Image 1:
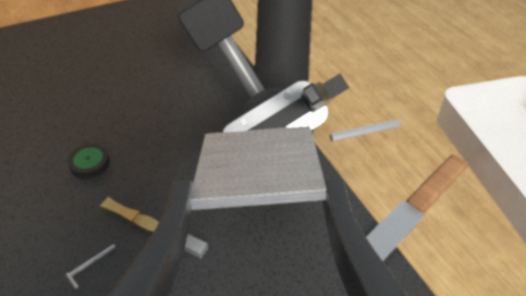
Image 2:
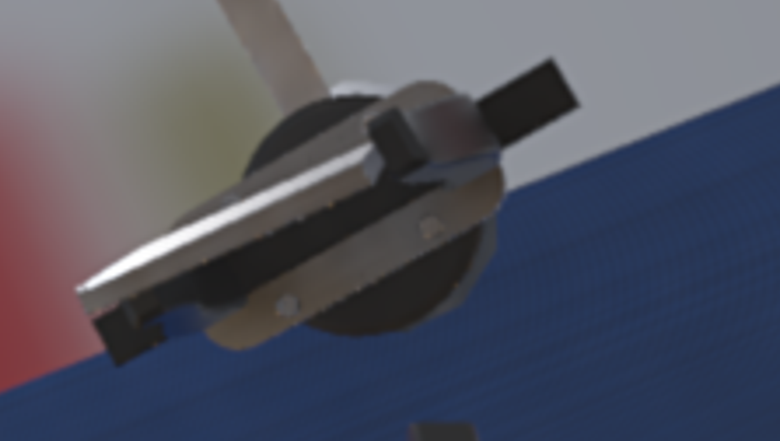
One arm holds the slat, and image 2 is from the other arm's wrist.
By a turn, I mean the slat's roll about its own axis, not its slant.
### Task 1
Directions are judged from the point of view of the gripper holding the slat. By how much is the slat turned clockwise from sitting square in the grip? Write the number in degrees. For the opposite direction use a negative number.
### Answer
-5

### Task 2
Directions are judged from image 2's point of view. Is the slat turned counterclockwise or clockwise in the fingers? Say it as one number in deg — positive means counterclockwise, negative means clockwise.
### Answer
-5
